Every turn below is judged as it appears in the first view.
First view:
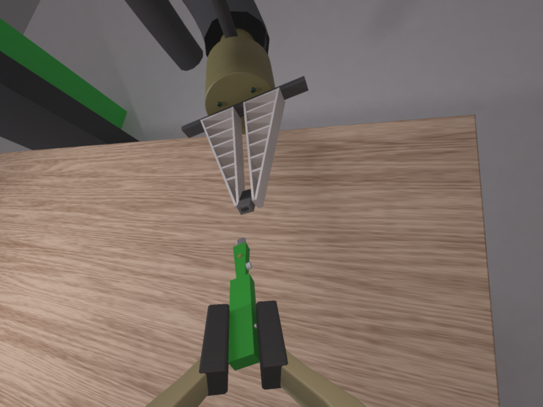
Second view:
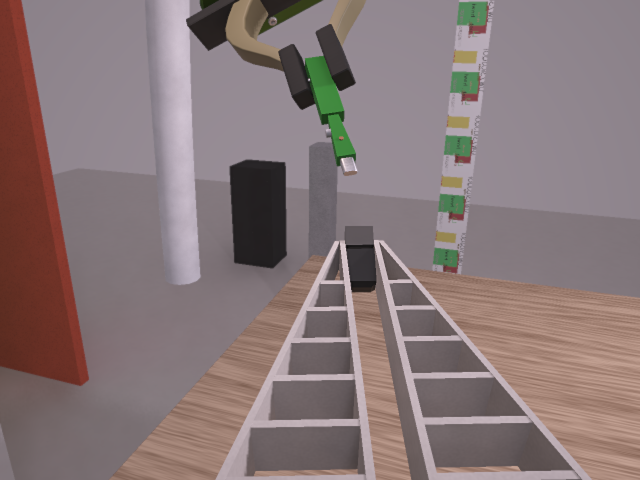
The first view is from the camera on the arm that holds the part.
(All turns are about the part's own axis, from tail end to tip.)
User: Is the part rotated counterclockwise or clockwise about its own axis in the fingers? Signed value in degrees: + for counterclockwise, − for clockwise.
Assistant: 23

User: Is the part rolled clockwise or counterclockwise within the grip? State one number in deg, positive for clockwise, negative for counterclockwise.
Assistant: -23
